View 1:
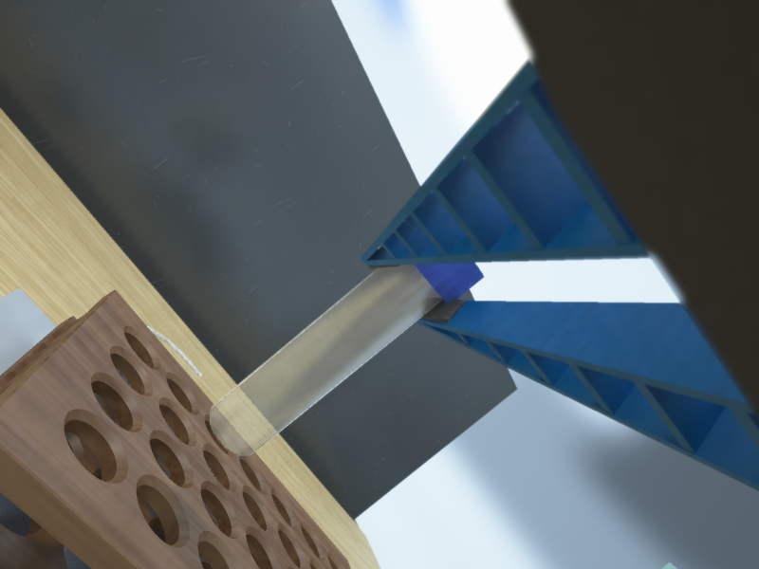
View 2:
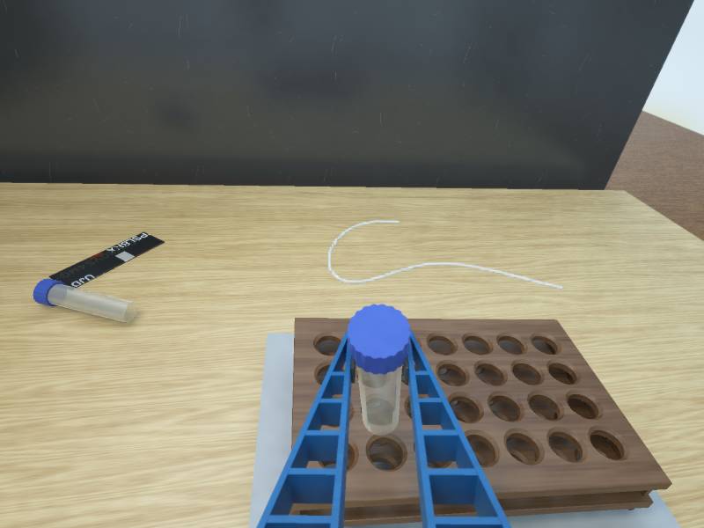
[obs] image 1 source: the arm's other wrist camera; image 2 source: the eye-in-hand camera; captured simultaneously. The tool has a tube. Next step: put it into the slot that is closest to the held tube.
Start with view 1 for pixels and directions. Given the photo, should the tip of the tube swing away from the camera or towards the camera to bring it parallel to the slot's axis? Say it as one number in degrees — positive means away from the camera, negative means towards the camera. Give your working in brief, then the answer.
If it were straight, the tube would be seen about 76° from end-on
It's seen about 59° from end-on
Its tail end leans 76 - 59 = 17° towards the camera, so its tip points away from the camera
=> -17
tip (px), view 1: (231, 430)
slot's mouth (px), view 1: (164, 509)
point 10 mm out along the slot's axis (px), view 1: (195, 486)
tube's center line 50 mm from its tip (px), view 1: (362, 322)
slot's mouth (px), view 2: (386, 451)
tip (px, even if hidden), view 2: (380, 417)
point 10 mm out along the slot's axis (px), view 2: (389, 440)
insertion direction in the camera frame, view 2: [-0.10, 0.82, 0.57]
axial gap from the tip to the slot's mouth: 26.5 mm
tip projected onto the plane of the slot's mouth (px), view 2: (373, 447)
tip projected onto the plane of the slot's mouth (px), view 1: (149, 489)
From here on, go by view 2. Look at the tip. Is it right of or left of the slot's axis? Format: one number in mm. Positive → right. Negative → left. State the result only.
-7.0
